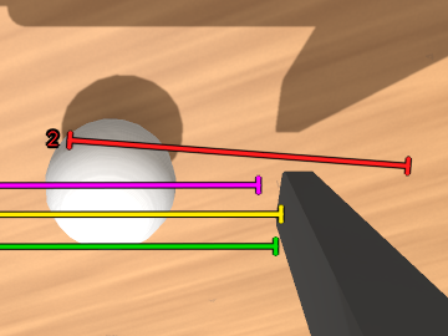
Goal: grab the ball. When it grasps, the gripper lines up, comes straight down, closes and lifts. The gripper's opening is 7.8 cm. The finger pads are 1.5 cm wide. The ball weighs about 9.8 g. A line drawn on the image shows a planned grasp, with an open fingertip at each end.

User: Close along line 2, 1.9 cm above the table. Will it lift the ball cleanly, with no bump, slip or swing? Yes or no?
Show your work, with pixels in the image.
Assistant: Open fingertips: (69, 140) and (407, 165)
Way in: a finger hits the ball at (65, 177).
Answer: No
